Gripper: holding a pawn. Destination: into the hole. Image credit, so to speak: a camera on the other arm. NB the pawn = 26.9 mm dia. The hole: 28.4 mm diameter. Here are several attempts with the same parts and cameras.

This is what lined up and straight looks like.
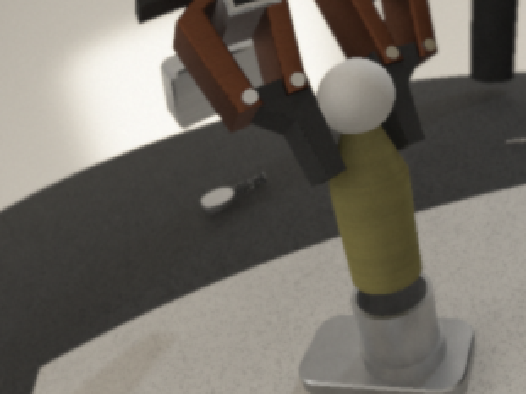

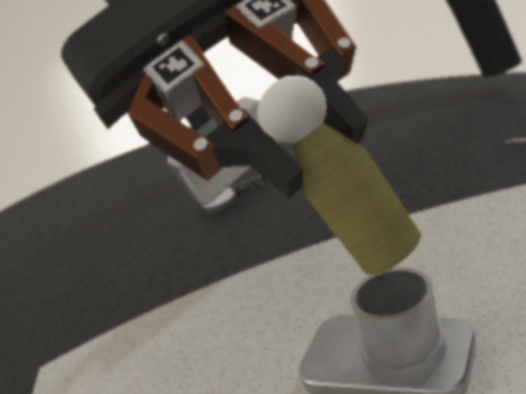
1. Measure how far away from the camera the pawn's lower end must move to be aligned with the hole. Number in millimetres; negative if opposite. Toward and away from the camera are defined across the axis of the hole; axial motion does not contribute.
-11

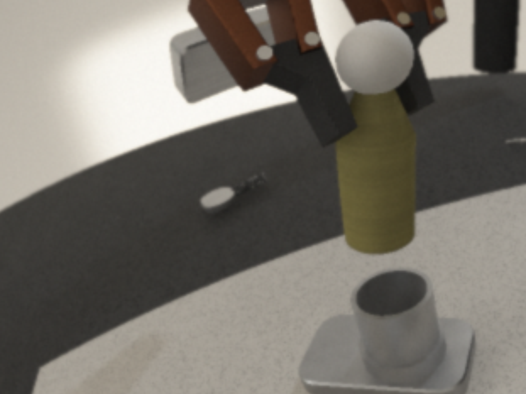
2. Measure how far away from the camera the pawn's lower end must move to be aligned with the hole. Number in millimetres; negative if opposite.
-10

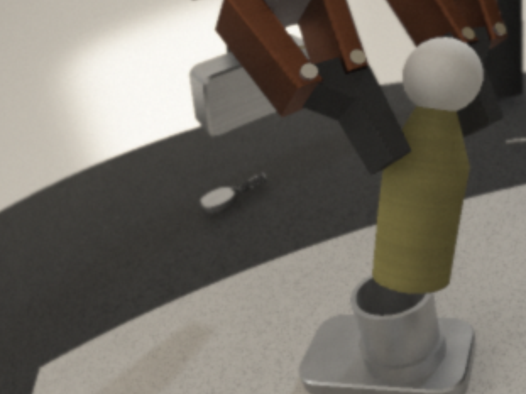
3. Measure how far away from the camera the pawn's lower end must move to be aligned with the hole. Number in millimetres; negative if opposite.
16

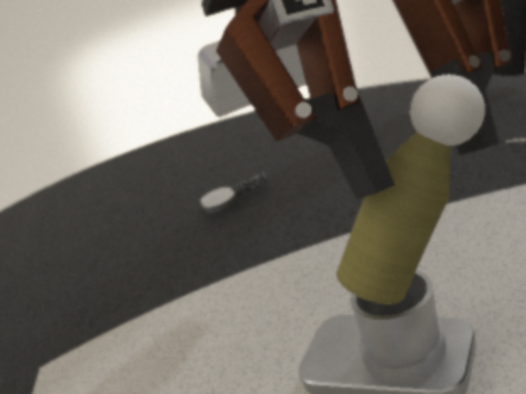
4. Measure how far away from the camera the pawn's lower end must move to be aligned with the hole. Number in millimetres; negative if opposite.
5

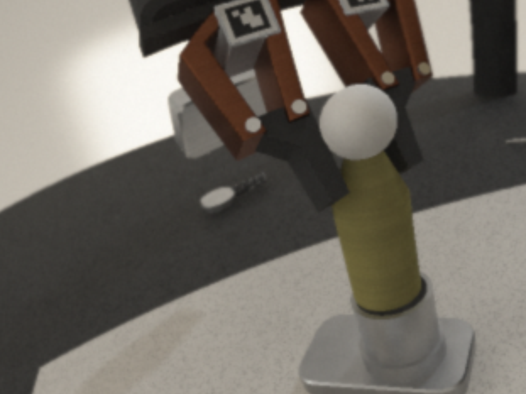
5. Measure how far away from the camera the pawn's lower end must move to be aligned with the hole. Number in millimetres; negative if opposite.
-2

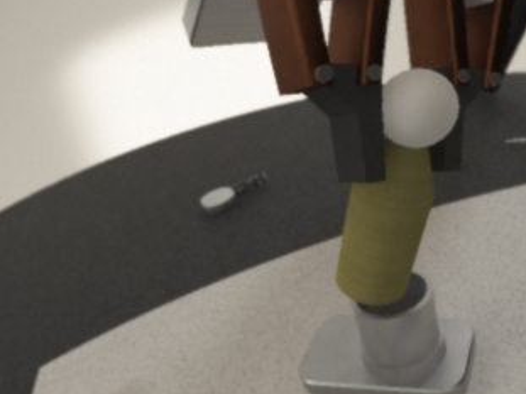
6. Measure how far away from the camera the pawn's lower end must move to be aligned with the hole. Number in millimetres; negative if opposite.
3

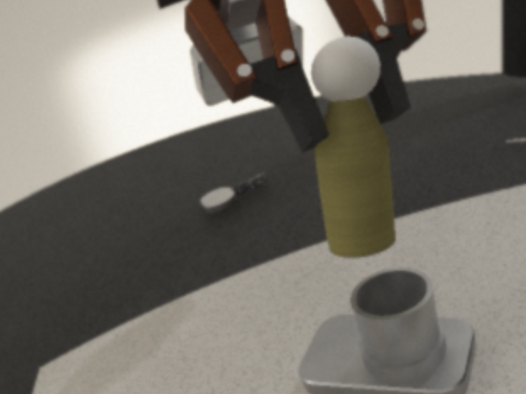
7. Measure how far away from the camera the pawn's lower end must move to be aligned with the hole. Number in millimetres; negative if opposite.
-16
